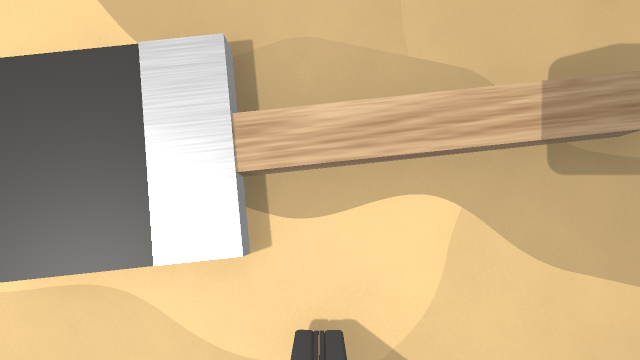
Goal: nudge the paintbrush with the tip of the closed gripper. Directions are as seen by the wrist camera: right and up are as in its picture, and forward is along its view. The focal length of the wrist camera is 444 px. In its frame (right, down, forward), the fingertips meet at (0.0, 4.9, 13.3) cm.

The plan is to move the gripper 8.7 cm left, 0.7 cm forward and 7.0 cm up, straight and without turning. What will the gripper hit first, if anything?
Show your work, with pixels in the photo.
Path of the gripper's tip: (319, 343) to (44, 111)
Height above the table: 0.6 cm to 0.6 cm
After 3.3 cm, a finger hits the paintbrush at (214, 258).
Answer: The paintbrush

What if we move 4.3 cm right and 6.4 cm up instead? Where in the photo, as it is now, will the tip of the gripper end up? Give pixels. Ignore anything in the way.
(464, 128)
